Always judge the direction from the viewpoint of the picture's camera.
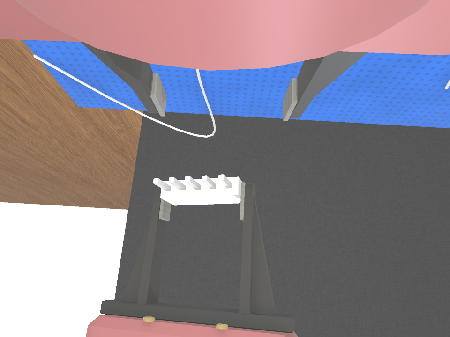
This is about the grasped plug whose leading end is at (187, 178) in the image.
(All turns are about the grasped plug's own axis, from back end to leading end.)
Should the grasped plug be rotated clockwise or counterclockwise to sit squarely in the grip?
Clockwise
